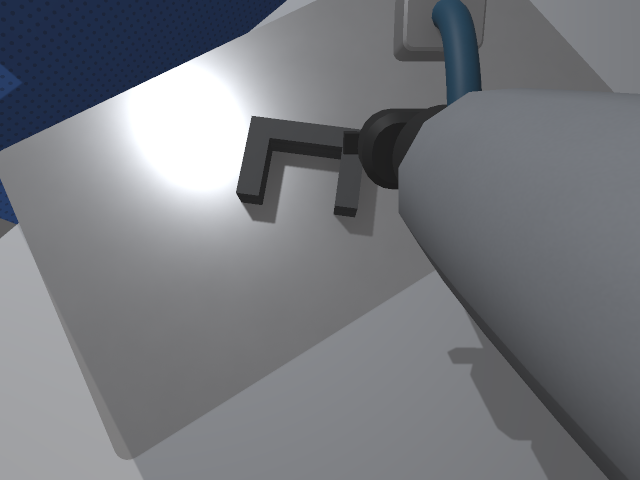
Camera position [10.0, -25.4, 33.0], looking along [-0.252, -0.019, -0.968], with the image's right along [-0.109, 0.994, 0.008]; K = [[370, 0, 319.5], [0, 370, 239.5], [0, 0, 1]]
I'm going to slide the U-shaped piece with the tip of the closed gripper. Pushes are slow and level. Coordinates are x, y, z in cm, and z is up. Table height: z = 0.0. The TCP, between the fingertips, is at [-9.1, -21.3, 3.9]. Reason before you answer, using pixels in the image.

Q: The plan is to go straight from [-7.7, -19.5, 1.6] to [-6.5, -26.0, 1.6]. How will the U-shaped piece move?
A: Center of mass: [304, 158]
Path: [400, 150] to [330, 154]
Looking along the push, its line passes 0.1 cm right of the center of mass.
That leaves almost no lever to turn it.
Answer: It slides along with almost no turn.
